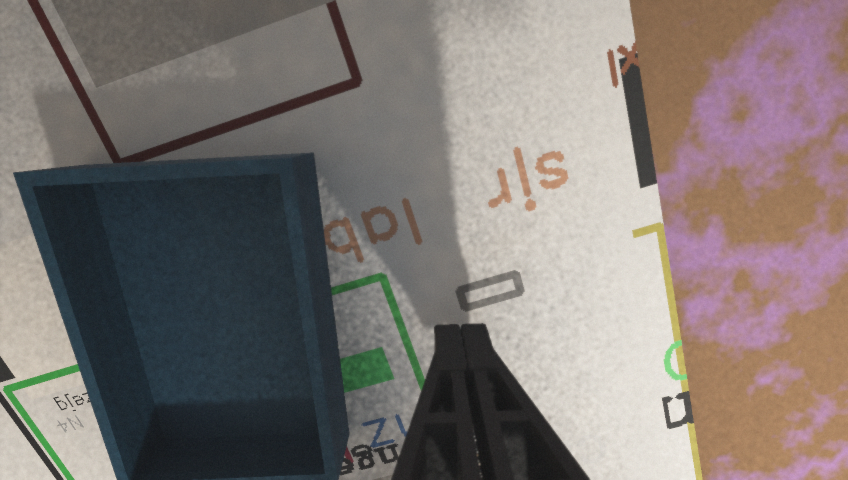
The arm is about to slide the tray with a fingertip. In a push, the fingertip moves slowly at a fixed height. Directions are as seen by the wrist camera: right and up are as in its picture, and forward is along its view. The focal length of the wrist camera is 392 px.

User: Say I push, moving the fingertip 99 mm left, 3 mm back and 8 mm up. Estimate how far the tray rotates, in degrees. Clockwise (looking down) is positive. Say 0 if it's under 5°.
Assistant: 0

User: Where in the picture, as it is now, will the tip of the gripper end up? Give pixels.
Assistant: (163, 327)
